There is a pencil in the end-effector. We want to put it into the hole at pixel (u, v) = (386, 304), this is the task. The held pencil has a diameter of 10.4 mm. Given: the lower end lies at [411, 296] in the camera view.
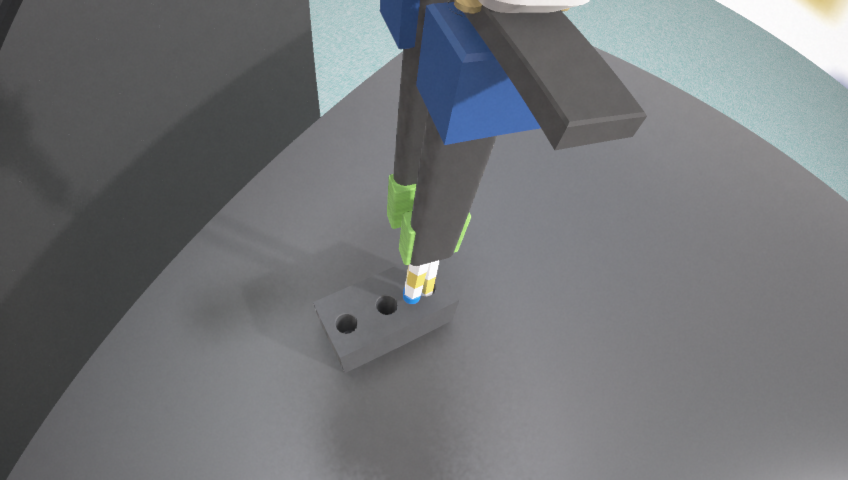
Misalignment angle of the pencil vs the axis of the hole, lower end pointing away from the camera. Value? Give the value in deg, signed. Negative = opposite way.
7
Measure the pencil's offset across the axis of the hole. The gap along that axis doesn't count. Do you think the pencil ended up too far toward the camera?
No
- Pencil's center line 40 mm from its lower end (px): [417, 269]
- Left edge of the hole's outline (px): [376, 304]
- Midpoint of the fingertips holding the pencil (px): [421, 231]
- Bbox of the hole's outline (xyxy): [376, 295, 397, 314]
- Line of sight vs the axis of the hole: 25 degrees
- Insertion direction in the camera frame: [-0.08, 0.56, 0.83]
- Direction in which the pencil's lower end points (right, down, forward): [-0.10, 0.46, 0.88]
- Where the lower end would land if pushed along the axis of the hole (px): [411, 299]
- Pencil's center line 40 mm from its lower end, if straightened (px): [415, 261]
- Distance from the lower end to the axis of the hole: 15.0 mm
